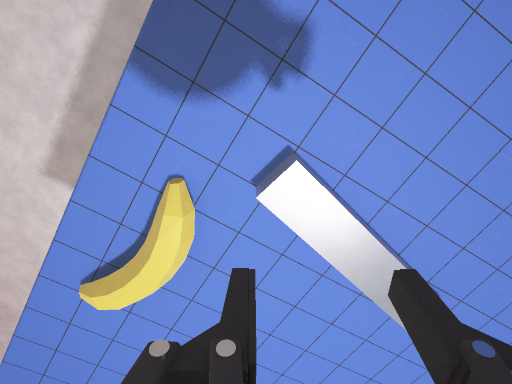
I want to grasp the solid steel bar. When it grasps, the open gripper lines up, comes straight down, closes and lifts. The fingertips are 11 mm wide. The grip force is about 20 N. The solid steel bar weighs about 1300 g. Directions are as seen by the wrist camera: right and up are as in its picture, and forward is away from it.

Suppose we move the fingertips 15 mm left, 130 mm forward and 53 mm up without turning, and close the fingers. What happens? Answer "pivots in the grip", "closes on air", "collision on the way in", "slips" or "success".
collision on the way in

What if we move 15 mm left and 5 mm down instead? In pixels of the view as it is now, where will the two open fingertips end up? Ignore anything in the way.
(209, 295) and (345, 296)

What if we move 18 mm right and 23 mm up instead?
(310, 212) and (445, 213)

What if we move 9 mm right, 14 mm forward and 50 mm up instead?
(279, 137) and (398, 139)

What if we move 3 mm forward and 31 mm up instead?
(255, 187) and (385, 188)

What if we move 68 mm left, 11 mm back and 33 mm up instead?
(23, 179) and (176, 181)

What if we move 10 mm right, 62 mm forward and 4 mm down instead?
(273, 256) and (359, 257)
